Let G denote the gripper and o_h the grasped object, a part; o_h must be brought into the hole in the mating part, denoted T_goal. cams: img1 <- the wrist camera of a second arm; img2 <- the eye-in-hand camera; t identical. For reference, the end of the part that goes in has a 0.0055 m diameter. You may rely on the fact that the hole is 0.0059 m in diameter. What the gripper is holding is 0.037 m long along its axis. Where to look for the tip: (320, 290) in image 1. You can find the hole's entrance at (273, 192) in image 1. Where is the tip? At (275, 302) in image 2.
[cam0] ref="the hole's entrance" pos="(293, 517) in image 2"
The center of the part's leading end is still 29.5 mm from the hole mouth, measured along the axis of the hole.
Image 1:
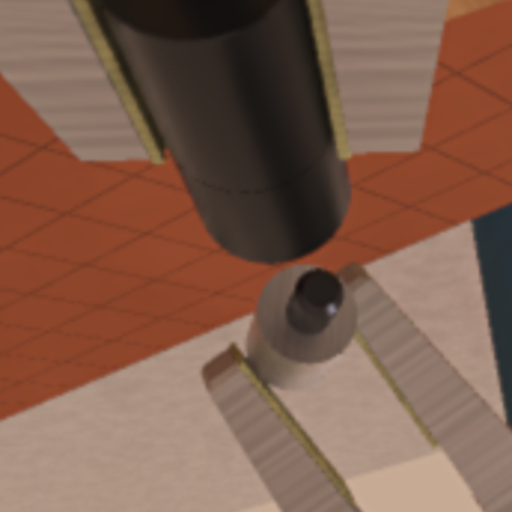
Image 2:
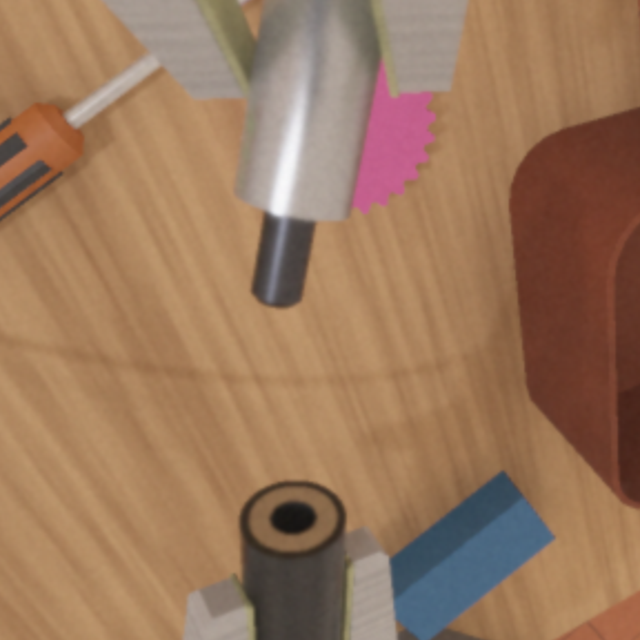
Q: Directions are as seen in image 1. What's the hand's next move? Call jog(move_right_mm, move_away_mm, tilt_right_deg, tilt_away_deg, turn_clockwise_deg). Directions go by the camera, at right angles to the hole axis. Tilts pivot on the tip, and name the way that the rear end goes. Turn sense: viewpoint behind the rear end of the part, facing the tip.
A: jog(-1.5, -3.9, 11, -13, 0)
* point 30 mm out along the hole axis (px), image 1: (317, 328)
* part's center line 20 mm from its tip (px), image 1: (299, 330)
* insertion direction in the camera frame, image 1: [-0.01, -0.24, -0.97]
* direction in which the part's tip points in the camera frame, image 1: [0.24, -0.08, -0.97]
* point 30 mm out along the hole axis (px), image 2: (294, 317)
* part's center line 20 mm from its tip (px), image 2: (308, 116)
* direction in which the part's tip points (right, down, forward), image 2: [-0.24, 0.92, 0.31]
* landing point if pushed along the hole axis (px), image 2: (276, 496)
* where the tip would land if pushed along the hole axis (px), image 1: (279, 148)
